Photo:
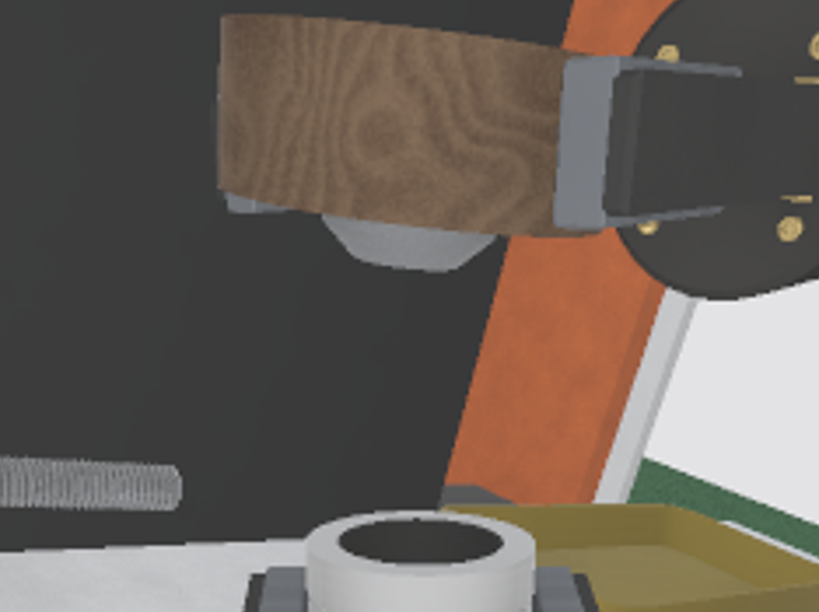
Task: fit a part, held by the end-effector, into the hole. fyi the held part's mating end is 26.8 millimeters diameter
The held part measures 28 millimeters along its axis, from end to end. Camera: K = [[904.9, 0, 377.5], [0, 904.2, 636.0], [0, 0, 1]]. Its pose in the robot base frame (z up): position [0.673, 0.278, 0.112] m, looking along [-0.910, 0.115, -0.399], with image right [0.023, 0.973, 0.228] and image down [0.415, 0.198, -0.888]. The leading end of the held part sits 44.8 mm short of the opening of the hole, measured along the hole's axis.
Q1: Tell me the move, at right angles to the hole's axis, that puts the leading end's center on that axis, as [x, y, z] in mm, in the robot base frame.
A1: [1.9, 2.9, 0.8]
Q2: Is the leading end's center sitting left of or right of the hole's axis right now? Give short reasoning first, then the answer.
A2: Leading end at (405, 260), hole at (420, 539)
Gap along the axis ≈ 44.8 mm
Pushed straight in, it lands at (402, 536)
Its miss has a component of 18.0 px left
Scale that way ≈ 5.73 px/mm
Offset = 18.0 / 5.73 = 3.1 mm
=> Left
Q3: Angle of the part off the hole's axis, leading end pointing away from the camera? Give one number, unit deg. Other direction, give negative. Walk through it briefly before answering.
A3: If it were straight, the part would be seen about 90° from end-on
It's seen about 83° from end-on
Its tail end leans 90 - 83 = 7° toward the camera, so its leading end points away from the camera
=> 7
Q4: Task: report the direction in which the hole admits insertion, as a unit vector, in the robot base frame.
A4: [0.04, 0.23, -0.97]
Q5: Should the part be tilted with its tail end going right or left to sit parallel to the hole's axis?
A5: Left
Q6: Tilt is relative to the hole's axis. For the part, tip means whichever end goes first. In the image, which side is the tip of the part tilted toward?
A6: Left
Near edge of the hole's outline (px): (420, 564)
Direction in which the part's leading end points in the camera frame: [-0.10, 0.86, 0.50]
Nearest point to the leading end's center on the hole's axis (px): (425, 260)
